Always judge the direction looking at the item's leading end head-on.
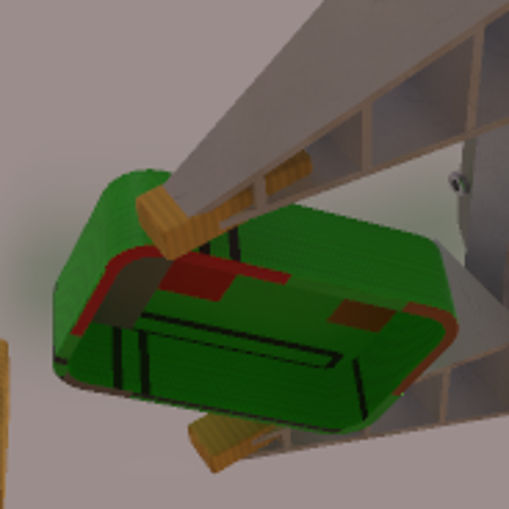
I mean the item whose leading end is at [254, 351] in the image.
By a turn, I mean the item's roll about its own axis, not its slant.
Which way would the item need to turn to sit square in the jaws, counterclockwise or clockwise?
Counterclockwise
